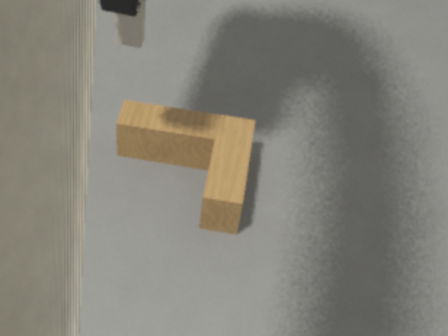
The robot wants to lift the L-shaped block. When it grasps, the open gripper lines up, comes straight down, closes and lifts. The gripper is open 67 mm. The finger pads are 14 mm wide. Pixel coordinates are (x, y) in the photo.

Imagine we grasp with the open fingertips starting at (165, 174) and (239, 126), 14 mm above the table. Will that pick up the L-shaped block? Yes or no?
Yes
